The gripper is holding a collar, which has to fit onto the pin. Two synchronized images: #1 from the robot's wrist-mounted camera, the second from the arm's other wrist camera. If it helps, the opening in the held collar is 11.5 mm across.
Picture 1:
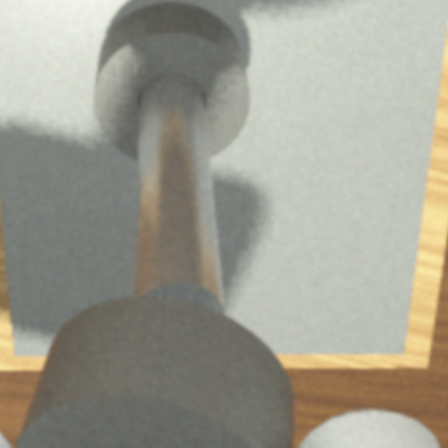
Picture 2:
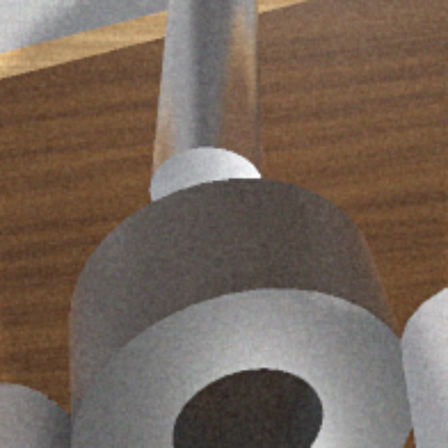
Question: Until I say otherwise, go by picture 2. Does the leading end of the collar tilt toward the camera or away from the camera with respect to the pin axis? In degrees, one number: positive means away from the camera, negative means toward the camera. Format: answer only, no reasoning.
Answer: 5

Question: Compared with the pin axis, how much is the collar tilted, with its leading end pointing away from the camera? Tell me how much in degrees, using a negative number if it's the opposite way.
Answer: 5

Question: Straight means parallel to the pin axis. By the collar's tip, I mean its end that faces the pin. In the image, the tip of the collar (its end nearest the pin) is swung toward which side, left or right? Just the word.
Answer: left

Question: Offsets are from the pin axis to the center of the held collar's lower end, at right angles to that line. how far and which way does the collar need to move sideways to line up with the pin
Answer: 1.9 mm left

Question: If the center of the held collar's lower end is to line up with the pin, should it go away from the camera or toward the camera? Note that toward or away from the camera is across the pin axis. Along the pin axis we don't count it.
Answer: toward

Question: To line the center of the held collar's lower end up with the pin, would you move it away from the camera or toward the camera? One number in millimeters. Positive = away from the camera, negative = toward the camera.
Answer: -1.0
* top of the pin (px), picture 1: x=179, y=318
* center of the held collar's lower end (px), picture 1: x=168, y=389
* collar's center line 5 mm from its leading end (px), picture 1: x=159, y=433
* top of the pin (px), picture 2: x=206, y=191
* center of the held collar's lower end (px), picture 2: x=225, y=301
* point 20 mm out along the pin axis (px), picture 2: x=199, y=391
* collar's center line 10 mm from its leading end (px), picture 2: x=244, y=406
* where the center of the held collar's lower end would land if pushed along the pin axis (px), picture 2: x=226, y=199
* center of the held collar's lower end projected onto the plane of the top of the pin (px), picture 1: x=166, y=308

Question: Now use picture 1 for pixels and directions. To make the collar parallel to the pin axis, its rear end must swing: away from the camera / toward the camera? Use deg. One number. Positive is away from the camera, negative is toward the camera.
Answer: -1
